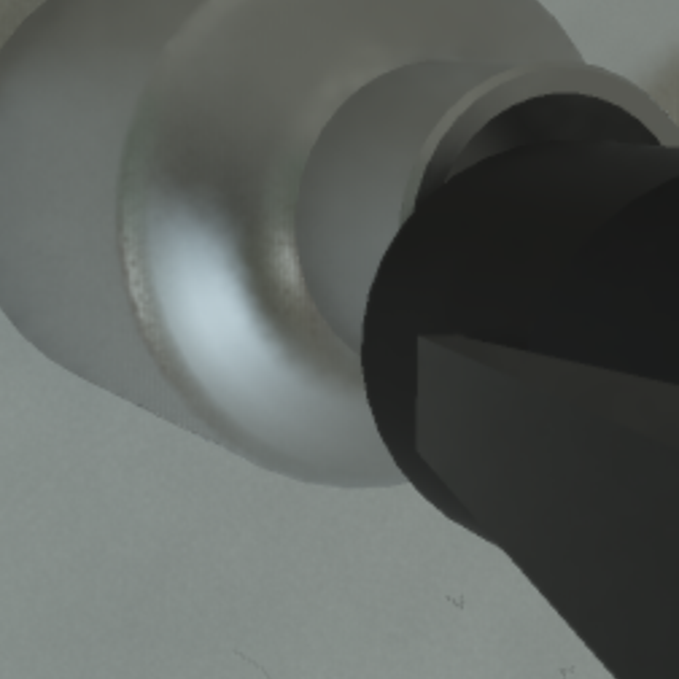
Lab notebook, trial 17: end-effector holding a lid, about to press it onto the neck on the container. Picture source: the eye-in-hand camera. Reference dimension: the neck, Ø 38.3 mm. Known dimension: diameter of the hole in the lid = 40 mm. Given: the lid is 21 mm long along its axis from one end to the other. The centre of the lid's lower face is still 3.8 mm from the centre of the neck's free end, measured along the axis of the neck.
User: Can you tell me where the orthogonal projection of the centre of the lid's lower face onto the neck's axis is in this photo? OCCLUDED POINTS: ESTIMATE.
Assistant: [598, 245]

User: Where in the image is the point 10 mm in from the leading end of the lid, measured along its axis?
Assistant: [656, 374]

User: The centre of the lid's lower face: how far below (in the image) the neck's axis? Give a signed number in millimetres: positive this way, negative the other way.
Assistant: 10.9

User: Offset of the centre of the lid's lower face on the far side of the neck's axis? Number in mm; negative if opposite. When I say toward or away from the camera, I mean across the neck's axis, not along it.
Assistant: -1.2

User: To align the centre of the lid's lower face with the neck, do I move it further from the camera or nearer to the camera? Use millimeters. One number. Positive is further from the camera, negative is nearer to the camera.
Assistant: 1.2

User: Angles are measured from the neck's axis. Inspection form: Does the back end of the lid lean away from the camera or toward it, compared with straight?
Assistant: The back end leans 8° toward the camera.

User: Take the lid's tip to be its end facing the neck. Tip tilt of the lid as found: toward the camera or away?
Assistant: As found, the tip is tilted 8° away from the camera.

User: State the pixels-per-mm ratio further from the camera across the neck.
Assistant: 8.2

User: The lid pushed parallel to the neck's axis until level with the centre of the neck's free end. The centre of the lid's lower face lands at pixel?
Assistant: [535, 339]

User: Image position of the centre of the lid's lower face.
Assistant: [569, 347]

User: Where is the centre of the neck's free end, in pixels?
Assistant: [563, 239]

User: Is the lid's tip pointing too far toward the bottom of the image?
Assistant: No

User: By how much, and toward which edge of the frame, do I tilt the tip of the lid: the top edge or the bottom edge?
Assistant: 2° toward the bottom edge

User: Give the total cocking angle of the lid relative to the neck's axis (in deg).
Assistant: 9°
